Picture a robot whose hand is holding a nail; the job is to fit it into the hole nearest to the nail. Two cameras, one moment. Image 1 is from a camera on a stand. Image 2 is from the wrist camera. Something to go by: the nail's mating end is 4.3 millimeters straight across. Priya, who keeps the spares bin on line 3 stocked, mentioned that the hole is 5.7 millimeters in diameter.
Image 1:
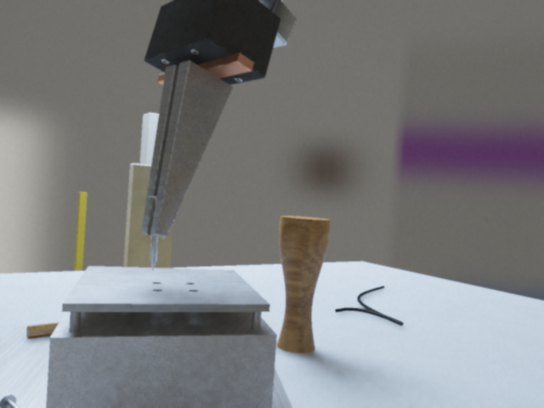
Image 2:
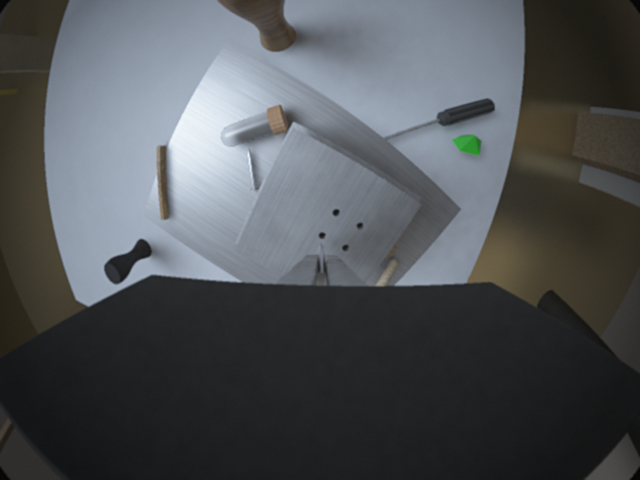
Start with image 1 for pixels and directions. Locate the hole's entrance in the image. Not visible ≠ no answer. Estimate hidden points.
[156, 283]

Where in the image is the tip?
[152, 270]

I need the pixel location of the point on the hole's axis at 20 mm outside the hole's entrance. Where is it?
[158, 250]

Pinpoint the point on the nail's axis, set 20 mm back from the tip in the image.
[154, 237]

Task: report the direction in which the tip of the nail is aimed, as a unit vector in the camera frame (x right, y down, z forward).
[-0.06, 1.00, 0.05]

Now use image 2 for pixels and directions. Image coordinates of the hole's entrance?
[322, 235]

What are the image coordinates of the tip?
[321, 243]

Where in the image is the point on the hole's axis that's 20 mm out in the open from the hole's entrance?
[322, 247]

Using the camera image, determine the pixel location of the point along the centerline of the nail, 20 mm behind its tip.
[321, 257]

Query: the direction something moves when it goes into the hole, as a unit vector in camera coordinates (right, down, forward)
[0.02, -0.40, 0.92]

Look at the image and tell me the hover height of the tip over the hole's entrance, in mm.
8.1 mm

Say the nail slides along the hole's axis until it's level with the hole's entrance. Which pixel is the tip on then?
[321, 239]

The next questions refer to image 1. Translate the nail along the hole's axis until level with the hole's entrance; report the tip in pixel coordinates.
[152, 283]

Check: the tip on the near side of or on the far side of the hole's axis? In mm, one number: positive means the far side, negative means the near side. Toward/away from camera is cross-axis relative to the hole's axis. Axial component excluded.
-1.1

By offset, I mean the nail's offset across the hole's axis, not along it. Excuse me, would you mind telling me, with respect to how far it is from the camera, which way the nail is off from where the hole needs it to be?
Too near the camera

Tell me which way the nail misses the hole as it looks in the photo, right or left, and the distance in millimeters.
Left, 2.8 millimeters

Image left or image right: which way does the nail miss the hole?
Image left

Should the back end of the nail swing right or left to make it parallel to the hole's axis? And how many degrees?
right, 1°

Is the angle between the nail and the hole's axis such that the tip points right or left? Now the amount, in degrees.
right, 1°
